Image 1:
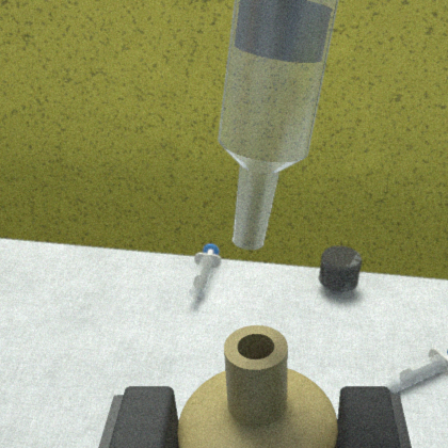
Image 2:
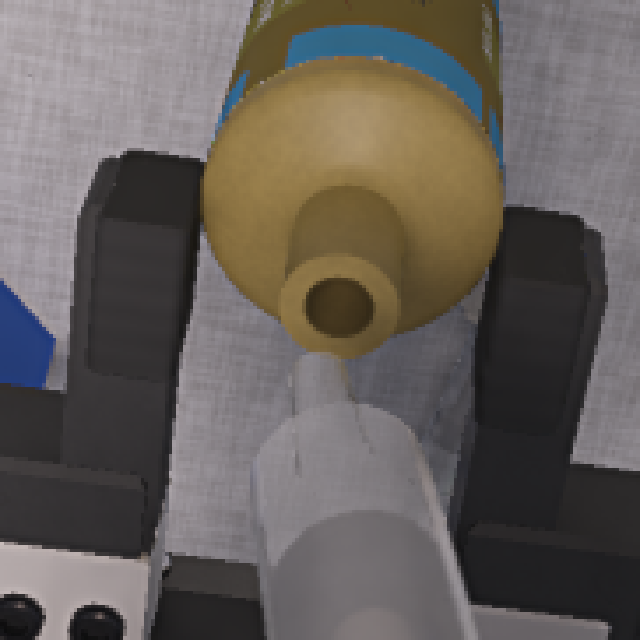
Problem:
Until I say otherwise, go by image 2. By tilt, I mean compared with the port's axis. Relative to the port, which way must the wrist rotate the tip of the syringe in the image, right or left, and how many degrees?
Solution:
Right, 9 degrees
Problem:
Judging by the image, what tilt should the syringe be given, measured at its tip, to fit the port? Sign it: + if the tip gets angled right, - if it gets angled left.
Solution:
9°
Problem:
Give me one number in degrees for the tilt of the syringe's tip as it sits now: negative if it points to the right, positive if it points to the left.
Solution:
+9°
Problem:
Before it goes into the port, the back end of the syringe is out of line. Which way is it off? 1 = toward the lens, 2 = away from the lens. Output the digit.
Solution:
1
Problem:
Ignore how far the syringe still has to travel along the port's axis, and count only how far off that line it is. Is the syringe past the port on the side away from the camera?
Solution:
No
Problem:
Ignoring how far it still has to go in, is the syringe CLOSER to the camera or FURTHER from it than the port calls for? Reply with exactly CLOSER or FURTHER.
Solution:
CLOSER
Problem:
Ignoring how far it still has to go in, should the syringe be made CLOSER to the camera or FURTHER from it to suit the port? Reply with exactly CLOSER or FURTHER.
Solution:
FURTHER
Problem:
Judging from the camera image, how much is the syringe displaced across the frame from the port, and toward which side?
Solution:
0.9 mm toward the left
